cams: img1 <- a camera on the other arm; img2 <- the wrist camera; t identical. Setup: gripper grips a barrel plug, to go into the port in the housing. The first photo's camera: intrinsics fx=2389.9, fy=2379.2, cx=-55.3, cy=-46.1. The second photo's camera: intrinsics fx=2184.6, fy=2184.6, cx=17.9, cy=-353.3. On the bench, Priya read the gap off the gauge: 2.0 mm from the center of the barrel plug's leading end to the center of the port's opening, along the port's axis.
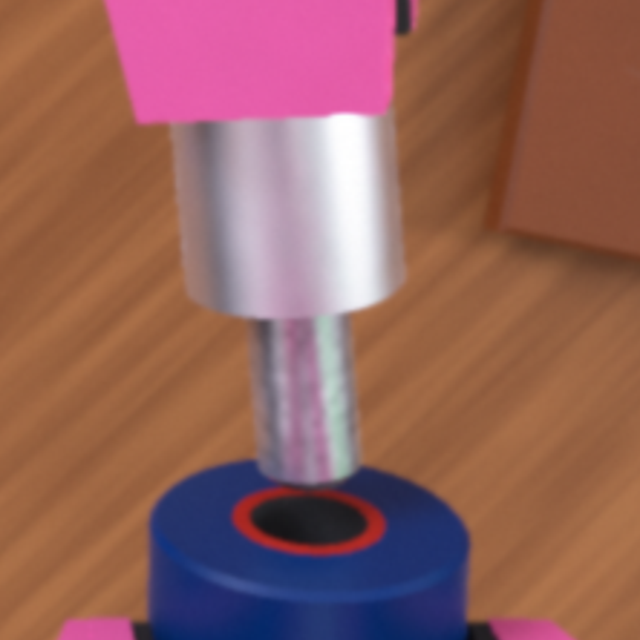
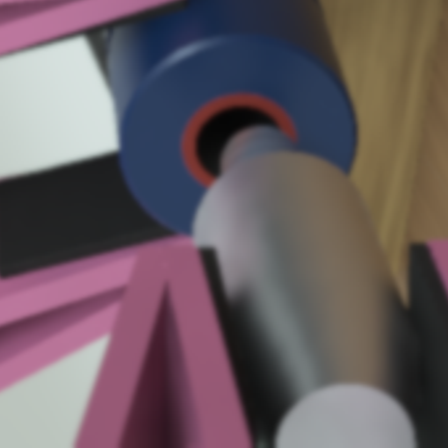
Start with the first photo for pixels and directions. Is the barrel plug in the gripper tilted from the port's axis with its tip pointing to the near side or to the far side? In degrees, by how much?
Near side, 1 degree
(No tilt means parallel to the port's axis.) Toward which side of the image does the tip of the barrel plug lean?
Right
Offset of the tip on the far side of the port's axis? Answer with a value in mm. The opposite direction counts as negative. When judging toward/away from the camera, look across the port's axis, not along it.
1
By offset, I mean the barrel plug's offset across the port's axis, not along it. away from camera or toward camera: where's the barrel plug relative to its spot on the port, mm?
away from camera, 1 mm
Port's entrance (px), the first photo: (308, 520)
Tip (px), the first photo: (311, 476)
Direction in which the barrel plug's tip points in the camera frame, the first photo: [0.11, 0.98, 0.18]
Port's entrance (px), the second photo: (239, 144)
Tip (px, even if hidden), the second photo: (259, 158)
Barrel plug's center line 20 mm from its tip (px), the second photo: (303, 306)
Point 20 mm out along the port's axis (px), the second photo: (278, 319)
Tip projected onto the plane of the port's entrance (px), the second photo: (256, 143)
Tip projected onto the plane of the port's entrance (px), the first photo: (309, 510)
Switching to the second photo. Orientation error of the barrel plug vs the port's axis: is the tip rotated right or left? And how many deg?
Left, 1 degree
